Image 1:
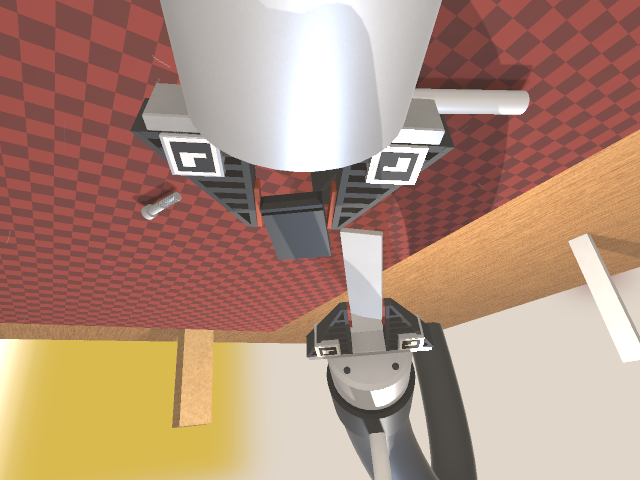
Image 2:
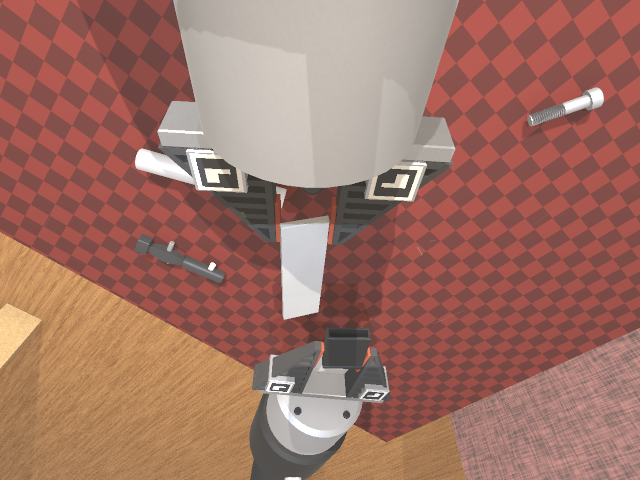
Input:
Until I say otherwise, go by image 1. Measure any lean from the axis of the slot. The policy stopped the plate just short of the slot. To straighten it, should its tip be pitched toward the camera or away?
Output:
Its tip should be pitched toward the camera.

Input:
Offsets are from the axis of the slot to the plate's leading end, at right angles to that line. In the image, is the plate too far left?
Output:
No

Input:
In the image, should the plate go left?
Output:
Yes

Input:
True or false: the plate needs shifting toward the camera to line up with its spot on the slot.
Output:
True

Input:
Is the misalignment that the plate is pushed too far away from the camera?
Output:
Yes

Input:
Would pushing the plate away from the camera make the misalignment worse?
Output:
Yes
